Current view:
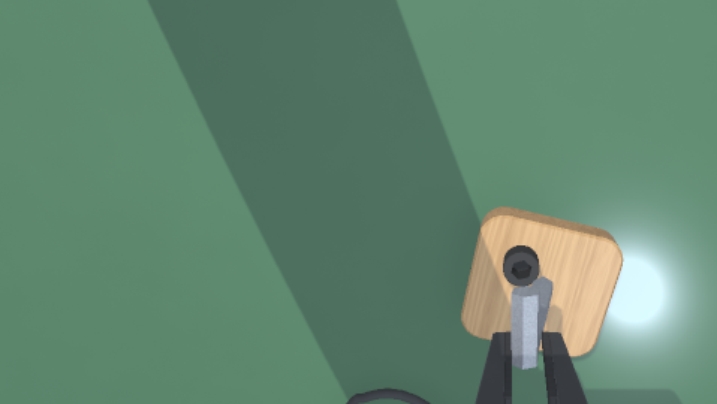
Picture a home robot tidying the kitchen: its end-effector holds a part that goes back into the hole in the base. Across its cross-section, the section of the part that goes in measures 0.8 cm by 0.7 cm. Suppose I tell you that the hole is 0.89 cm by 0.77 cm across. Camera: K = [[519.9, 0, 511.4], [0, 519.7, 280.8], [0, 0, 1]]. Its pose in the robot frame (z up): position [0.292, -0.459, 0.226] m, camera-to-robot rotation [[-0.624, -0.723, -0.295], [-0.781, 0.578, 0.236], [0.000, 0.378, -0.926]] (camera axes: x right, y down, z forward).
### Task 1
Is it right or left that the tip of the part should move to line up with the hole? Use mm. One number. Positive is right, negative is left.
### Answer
-7.7
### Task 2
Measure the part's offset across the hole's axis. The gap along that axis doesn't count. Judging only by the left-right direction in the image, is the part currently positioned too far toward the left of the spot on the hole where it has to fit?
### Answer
No
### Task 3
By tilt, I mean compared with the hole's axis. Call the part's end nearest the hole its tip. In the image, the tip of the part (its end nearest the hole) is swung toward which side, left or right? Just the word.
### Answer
right
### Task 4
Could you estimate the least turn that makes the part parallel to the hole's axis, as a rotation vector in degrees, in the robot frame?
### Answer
[6, -7, 0]
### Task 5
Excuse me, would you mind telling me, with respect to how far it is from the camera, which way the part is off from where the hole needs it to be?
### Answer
Too near the camera
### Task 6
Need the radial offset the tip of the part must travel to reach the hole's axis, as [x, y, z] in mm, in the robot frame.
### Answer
[0.7, 8.7, 0.0]
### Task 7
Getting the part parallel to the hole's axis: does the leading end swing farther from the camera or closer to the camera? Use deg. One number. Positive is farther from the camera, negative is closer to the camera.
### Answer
-3
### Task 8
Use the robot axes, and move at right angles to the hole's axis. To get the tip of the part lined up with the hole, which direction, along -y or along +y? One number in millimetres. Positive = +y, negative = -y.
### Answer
8.7
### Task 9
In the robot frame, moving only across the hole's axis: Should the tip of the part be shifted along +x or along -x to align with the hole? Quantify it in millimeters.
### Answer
+x, 0.7 mm
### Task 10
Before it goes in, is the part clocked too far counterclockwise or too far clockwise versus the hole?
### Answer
counterclockwise
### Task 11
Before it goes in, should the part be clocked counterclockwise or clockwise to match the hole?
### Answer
clockwise
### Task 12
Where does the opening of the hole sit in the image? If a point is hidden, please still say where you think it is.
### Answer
(521, 270)
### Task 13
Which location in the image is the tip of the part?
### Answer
(543, 286)
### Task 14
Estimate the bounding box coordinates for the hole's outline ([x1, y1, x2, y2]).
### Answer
[511, 260, 531, 279]
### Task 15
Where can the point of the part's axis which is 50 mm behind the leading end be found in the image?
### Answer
(524, 352)
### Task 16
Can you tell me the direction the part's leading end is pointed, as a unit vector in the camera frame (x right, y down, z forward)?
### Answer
[0.16, -0.35, 0.92]
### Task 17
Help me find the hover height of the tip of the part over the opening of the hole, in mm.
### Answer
28.9 mm
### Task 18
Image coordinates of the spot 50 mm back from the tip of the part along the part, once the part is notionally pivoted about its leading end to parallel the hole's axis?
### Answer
(553, 358)
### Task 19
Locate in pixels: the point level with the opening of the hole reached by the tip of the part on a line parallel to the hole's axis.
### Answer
(539, 258)
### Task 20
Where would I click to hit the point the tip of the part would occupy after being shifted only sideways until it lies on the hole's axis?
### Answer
(522, 298)
